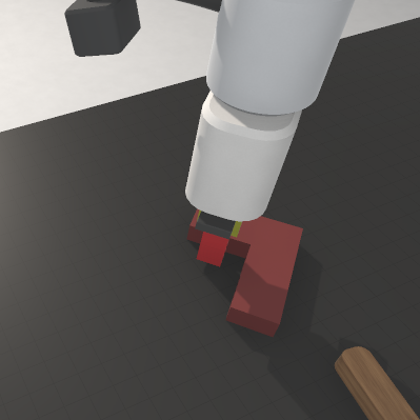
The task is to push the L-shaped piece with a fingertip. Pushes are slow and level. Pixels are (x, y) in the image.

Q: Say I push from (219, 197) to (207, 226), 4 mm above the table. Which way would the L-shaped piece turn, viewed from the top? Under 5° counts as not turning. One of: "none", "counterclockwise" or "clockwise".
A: counterclockwise

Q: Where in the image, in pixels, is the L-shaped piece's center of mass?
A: (250, 256)

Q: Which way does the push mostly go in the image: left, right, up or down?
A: down
